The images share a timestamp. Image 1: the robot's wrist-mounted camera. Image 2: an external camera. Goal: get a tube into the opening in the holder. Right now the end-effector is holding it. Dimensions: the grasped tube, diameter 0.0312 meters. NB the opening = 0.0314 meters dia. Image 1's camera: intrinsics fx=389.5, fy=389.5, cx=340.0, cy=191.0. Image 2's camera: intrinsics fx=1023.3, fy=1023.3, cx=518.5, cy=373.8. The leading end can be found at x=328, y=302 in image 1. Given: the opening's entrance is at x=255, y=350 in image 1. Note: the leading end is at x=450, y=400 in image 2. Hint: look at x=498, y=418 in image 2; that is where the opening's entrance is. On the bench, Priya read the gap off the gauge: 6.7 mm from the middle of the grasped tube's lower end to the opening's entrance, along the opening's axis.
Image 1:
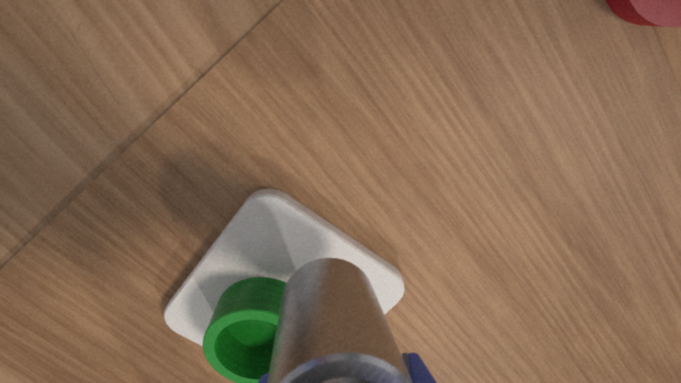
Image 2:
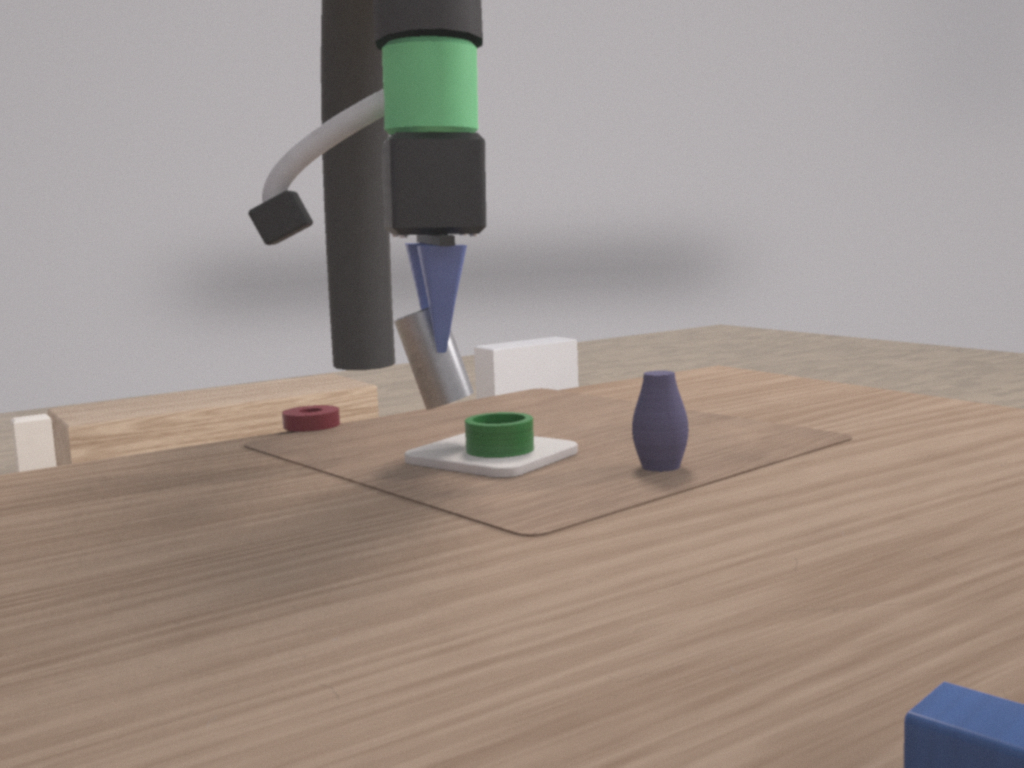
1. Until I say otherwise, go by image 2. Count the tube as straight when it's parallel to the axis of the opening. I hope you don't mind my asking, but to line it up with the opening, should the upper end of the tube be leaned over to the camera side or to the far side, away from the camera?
Camera side

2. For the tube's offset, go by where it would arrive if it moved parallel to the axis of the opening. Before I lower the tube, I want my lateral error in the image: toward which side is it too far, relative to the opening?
The left.

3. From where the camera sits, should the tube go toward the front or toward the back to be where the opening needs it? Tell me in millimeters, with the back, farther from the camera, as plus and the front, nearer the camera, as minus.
-29.1 mm

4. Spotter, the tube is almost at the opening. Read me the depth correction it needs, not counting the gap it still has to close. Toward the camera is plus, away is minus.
+29.1 mm

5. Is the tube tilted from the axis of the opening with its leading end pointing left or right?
right

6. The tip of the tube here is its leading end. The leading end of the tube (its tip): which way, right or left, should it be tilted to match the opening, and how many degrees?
Left, 17.2°
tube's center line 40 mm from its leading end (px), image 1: x=336, y=374
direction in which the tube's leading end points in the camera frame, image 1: [-0.08, -0.14, 0.99]
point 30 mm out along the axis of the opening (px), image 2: x=496, y=368
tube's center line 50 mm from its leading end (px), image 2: x=422, y=324
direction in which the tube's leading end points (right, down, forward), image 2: [0.34, 0.94, 0.08]
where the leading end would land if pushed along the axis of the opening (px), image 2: x=450, y=411
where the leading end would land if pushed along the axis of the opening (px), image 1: x=329, y=289

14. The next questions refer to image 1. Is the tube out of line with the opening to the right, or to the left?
right
